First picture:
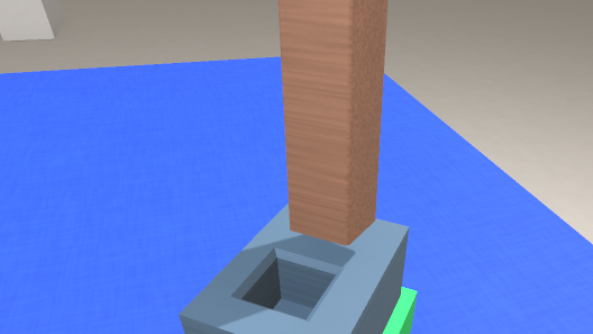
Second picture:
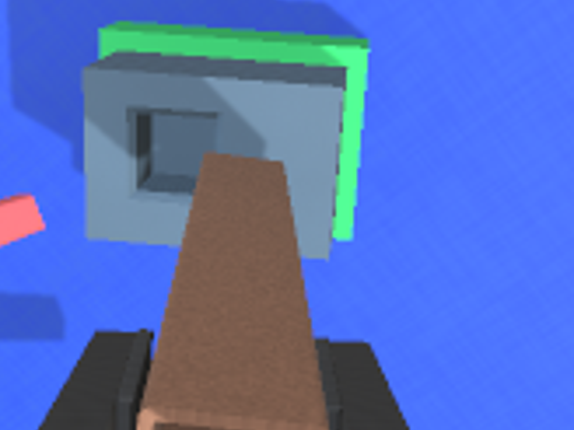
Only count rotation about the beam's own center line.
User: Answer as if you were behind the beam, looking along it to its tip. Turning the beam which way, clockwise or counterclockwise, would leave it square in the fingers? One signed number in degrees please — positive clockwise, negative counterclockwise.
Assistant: -4.7
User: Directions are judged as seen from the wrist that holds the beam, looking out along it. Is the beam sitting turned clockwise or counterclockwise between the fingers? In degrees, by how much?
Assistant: 4.7 degrees clockwise
